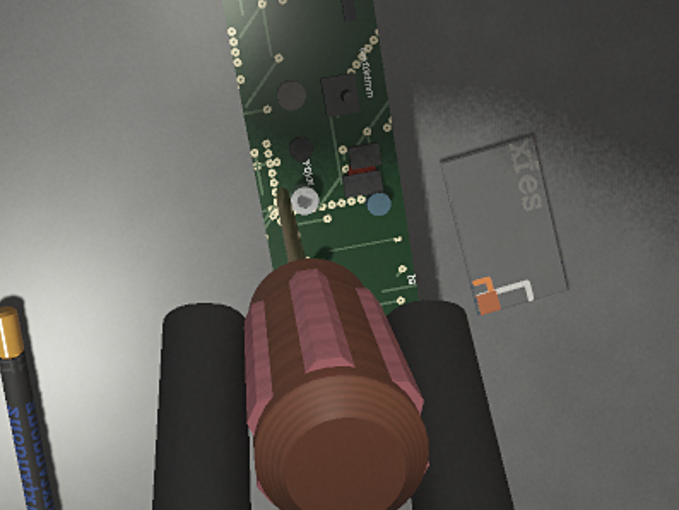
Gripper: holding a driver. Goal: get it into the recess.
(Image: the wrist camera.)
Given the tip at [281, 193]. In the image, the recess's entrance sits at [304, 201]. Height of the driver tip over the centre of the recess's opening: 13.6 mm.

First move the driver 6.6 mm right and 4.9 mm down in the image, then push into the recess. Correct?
No. Tilt the driver's tail end 3° up in the image, pivoting on its tip. Roll it 10° counterclockwise, as seen from its tail end. Then make that move, and slide it straight in.

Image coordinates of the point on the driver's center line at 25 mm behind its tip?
[289, 225]

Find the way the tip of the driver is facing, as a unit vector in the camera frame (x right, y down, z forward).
[-0.02, -0.25, 0.97]

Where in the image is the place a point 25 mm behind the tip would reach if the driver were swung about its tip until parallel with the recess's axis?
[289, 218]

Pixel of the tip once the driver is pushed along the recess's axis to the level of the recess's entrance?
[278, 182]
